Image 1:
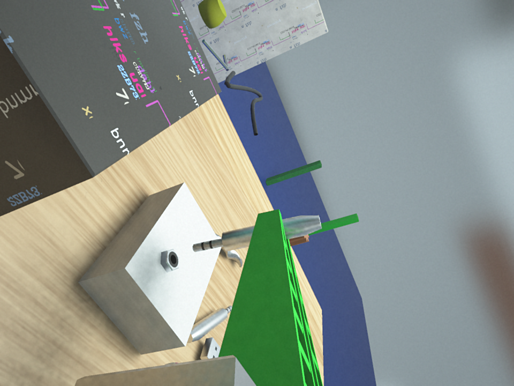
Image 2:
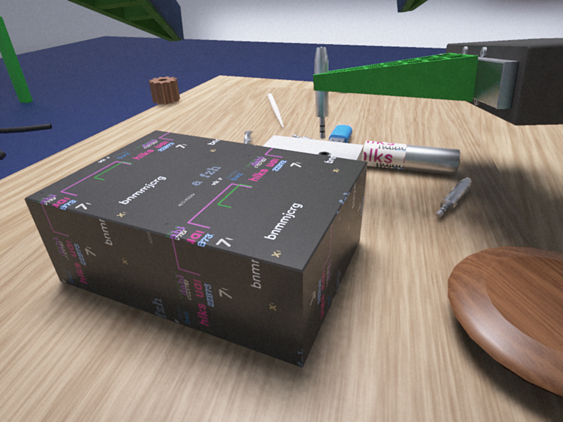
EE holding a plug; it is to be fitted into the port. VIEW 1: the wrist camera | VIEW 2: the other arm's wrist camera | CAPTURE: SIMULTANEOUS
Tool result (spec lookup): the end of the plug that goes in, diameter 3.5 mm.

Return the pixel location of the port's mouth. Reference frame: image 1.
(173, 259)
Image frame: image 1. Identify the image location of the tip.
(193, 248)
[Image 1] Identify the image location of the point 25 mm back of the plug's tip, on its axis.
(251, 236)
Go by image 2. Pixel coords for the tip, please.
(322, 138)
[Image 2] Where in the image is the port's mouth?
(324, 153)
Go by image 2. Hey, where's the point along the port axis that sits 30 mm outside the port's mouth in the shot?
(325, 107)
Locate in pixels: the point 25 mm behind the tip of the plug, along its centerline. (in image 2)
(321, 97)
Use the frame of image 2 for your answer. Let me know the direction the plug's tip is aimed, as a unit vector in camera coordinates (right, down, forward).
[0.06, 0.92, 0.39]
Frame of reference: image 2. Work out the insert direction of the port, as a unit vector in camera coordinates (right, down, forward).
[0.03, 0.85, 0.53]
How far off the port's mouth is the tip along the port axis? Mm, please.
11.0 mm
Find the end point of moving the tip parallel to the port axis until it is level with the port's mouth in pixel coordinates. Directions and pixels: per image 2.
(322, 154)
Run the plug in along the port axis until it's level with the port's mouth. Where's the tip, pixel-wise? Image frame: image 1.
(171, 254)
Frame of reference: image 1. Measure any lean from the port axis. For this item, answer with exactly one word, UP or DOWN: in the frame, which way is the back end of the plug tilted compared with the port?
DOWN
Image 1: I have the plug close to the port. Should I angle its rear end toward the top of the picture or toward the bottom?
Top
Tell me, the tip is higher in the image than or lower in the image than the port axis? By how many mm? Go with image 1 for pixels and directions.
2.1 mm higher
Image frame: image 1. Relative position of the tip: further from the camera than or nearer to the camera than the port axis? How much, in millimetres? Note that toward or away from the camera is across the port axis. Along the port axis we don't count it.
0.4 mm nearer
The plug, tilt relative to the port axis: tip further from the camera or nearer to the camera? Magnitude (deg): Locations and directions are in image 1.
8 degrees nearer
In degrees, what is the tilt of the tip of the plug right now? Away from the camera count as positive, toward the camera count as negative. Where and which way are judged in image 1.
-8°
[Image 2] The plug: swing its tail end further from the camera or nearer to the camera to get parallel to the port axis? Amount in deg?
9 degrees nearer
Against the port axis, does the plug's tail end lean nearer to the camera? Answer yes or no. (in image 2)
No
